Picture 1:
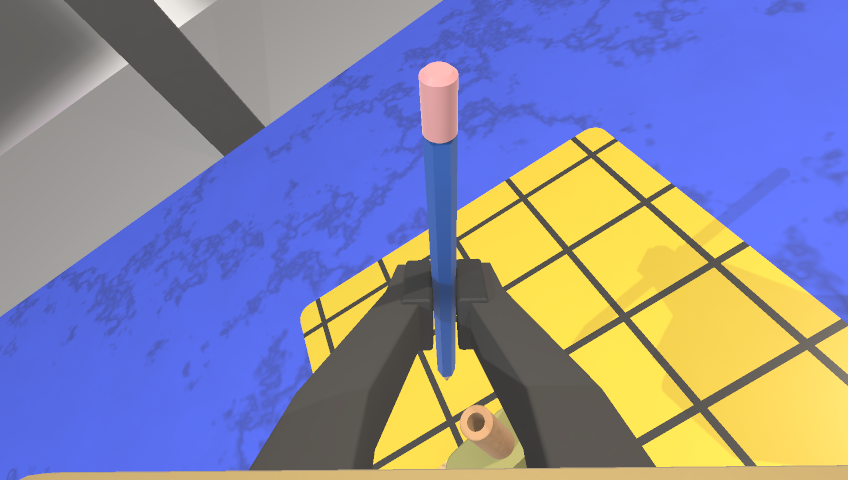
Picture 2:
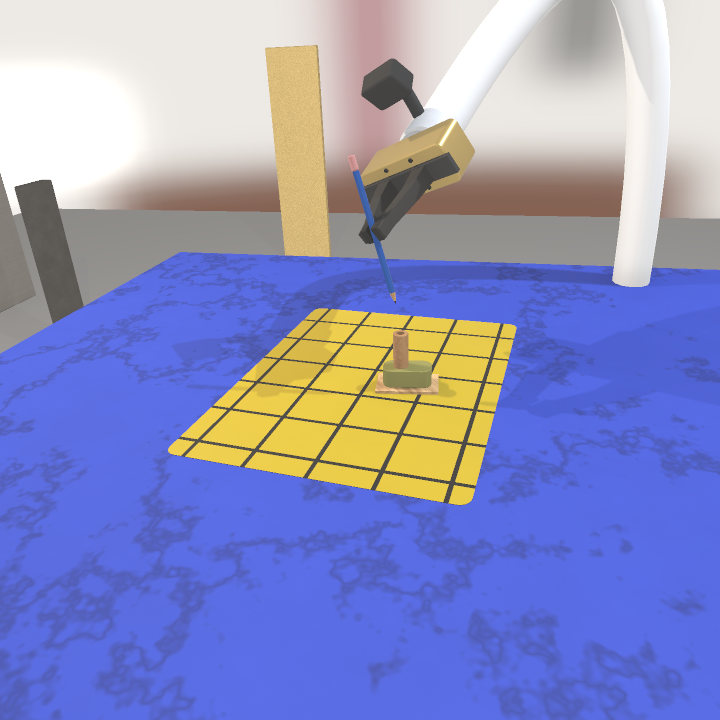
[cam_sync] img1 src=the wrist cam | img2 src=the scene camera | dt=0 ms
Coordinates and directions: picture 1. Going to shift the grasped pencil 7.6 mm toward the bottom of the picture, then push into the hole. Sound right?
Not yet. Tilt the grasped pencil's tail end 21° to the left, pivoting on its leading end. Then make that move, and slide it straight in.
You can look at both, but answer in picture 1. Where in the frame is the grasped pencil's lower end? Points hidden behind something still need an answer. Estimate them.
(446, 379)
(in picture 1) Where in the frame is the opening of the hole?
(475, 422)
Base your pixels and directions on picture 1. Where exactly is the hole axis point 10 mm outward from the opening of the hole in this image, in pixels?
(468, 415)
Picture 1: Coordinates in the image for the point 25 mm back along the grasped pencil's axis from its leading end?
(446, 355)
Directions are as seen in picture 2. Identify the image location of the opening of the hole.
(400, 333)
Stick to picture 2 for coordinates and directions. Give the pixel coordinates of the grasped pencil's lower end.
(395, 303)
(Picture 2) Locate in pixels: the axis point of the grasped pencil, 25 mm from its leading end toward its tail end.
(388, 279)
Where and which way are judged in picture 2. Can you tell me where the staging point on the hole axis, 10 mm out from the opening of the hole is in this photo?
(400, 324)
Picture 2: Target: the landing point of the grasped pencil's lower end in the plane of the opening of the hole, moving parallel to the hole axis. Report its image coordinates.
(396, 335)
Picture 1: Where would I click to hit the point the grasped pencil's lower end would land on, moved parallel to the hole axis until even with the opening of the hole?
(473, 405)
